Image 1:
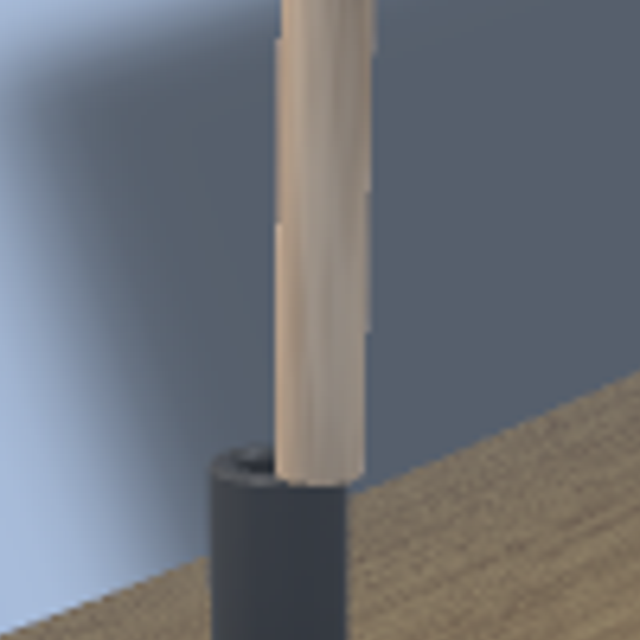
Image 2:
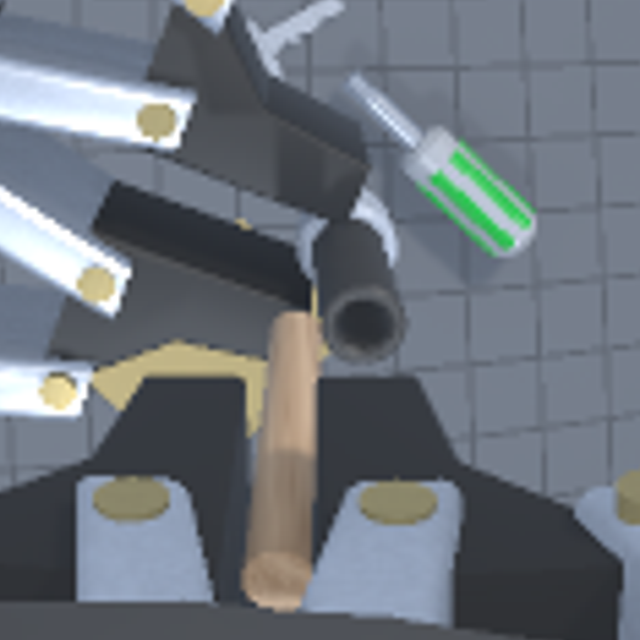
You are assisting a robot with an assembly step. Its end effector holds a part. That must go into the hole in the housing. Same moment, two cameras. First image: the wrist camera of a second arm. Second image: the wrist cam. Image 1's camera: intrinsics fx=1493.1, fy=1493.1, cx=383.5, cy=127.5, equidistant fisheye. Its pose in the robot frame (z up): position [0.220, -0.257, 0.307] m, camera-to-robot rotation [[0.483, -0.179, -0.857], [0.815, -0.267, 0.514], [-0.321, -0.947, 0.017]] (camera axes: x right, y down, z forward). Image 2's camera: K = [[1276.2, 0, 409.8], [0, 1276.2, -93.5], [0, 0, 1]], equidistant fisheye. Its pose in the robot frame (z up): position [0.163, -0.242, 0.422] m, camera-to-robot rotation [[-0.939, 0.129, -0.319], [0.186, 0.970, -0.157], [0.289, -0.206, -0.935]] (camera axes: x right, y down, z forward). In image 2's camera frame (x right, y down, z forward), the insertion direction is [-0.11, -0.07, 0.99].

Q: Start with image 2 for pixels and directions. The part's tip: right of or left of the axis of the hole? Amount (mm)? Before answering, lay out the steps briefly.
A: Tip at (295, 334), hole at (363, 327)
Gap along the axis ≈ 1.1 mm
Pushed straight in, it lands at (295, 329)
Its miss has a component of 68.0 px left
Scale that way ≈ 9.5 px/mm
Offset = 68.0 / 9.5 = 7.2 mm
So: left, 7.2 mm

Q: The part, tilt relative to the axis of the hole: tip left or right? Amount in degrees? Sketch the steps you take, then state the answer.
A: Tip at (295, 334)
30 mm back along its center line: (286, 473)
If it were straight, that would be at (307, 474)
The difference has a component of 20.5 px left
At about 12.11 px/mm, that's 20.5 / 12.11 = 1.7 mm
Its tail end leans asin(1.7 / 30) = 3° that way, so its tip points right
So: right, 3 degrees

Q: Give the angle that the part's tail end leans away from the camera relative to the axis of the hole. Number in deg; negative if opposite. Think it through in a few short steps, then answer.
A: Tip at (295, 334)
30 mm back along its center line: (286, 473)
If it were straight, that would be at (307, 474)
The difference has a component of 2.8 px toward the camera
At about 10.26 px/mm, that's 2.8 / 10.26 = 0.3 mm
Its tail end leans asin(0.3 / 30) = 1° that way, so its tip points away from the camera
So: -1
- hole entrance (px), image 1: (277, 460)
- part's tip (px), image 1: (318, 471)
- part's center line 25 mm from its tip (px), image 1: (326, 52)
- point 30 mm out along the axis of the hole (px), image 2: (392, 463)
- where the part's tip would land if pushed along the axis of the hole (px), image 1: (318, 489)
